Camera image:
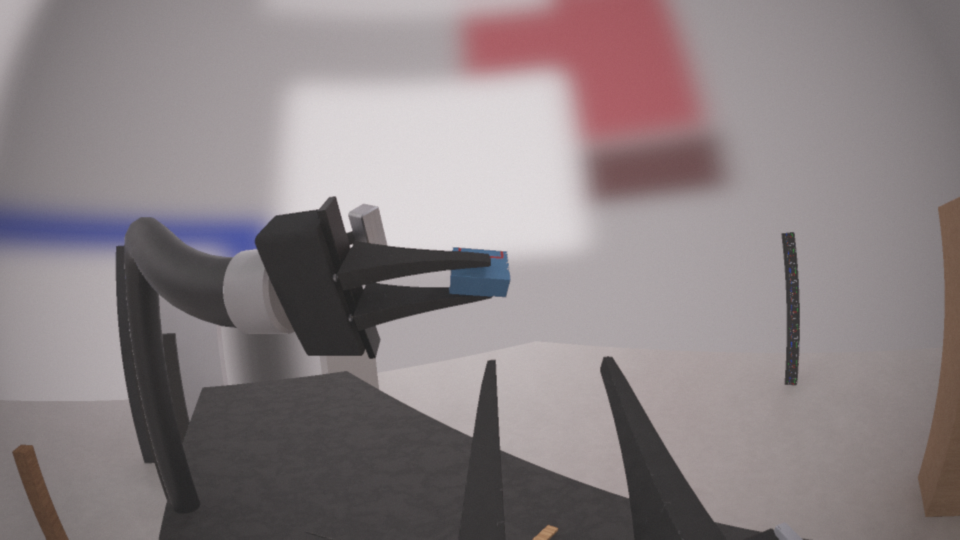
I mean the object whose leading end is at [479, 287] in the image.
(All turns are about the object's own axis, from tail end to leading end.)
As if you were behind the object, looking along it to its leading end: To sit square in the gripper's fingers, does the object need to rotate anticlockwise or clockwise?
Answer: clockwise
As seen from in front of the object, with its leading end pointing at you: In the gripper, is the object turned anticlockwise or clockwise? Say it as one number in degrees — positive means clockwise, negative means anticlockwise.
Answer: +12
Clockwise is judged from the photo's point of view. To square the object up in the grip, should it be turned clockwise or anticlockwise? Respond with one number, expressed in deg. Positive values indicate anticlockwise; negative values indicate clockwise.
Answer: +12
